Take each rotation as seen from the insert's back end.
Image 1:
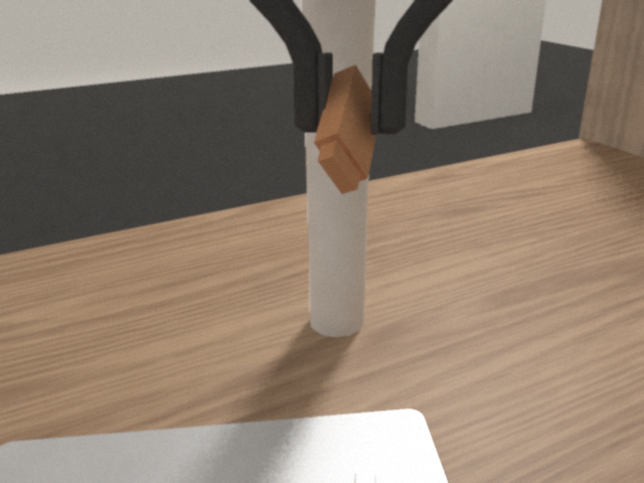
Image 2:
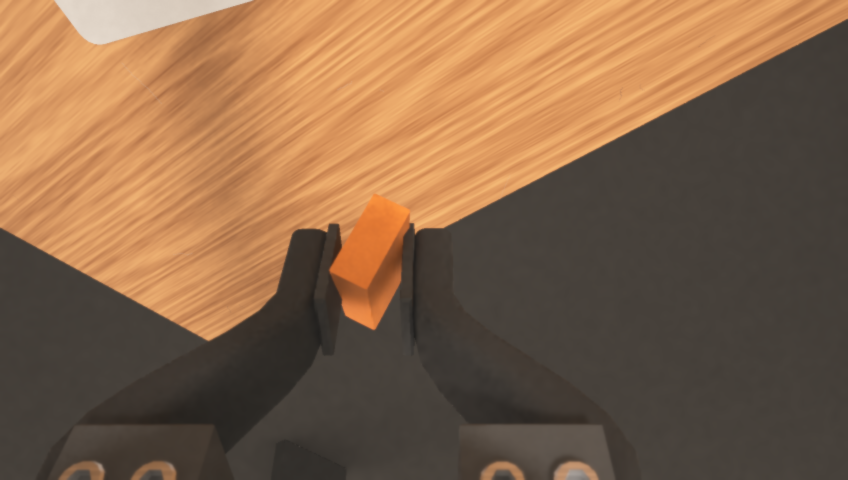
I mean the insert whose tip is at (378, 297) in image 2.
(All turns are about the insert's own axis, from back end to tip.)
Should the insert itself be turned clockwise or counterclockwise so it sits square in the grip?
Counterclockwise
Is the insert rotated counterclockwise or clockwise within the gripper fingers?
Clockwise
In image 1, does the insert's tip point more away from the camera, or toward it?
Toward
